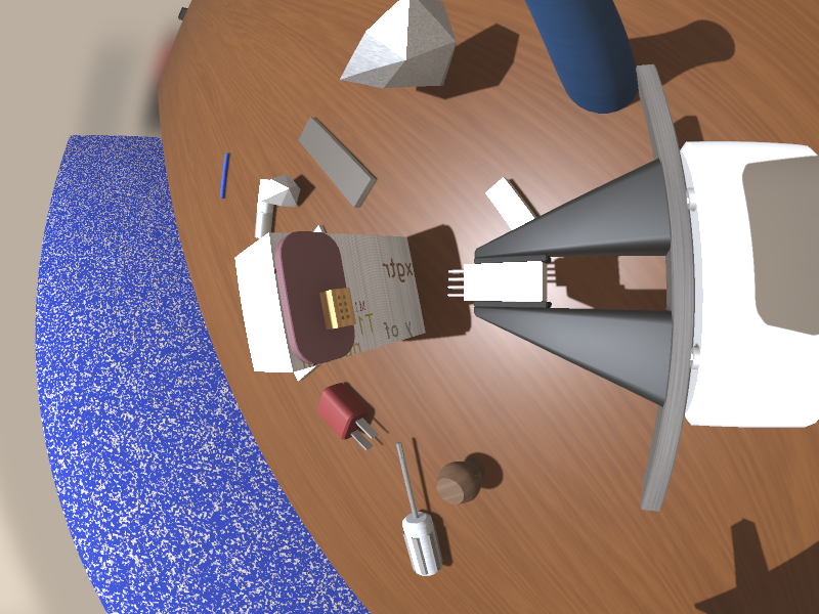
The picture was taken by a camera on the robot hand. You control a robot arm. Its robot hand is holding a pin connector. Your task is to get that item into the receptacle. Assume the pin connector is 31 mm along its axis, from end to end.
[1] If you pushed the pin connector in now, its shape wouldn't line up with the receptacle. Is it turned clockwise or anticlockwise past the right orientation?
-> It's turned clockwise past it.

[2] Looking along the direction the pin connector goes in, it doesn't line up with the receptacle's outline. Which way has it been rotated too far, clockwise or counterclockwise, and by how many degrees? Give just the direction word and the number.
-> clockwise 7

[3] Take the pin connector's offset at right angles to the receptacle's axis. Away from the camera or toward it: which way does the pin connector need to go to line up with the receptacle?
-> toward

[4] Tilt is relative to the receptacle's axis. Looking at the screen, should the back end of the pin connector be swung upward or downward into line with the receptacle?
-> upward

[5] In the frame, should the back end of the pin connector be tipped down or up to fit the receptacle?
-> up
